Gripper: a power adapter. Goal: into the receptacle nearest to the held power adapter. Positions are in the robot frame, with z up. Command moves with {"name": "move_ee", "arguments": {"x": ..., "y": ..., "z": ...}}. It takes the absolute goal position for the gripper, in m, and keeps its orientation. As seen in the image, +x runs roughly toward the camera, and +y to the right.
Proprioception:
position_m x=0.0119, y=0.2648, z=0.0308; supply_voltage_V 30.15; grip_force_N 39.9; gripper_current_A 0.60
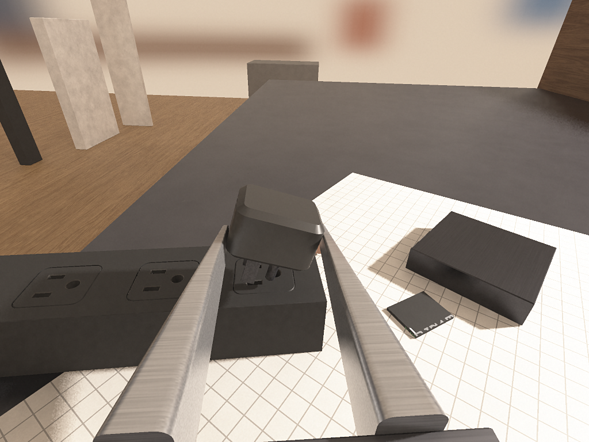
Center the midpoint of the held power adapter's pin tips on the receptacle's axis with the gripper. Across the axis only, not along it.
{"name": "move_ee", "arguments": {"x": 0.0031, "y": 0.2677, "z": 0.0308}}
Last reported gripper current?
0.60 A
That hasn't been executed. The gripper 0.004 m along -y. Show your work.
Now at x=0.0119, y=0.2648, z=0.0308
Move by x=0.0000, y=-0.0040, z=0.0000
x: 0.0119 + 0.0000 = 0.0119
y: 0.2648 - 0.0040 = 0.2608
z: 0.0308 + 0.0000 = 0.0308
Answer: {"name": "move_ee", "arguments": {"x": 0.0119, "y": 0.2608, "z": 0.0308}}
